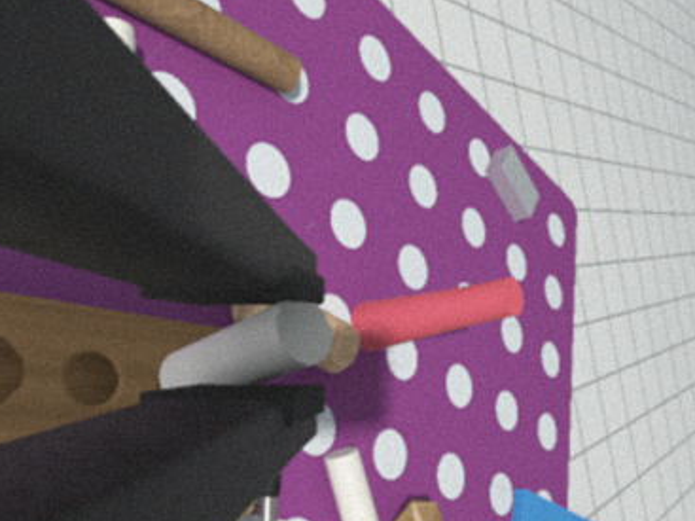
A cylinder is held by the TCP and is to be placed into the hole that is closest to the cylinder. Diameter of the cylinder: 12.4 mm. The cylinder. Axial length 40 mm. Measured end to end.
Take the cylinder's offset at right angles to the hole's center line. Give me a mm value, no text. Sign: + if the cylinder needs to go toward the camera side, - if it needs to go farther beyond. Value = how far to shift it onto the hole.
-2.7
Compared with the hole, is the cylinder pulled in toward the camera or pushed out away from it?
Pulled in
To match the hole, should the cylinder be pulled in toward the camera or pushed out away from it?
Pushed out
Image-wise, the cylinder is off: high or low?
Low
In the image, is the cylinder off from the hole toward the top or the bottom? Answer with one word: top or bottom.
bottom
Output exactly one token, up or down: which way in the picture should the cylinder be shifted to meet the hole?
up
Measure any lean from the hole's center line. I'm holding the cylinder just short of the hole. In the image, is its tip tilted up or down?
Down
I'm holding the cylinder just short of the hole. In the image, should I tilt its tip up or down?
Up
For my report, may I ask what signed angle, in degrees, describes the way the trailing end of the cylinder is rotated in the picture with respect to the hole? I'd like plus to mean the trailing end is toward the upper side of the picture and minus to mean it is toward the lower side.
+7°
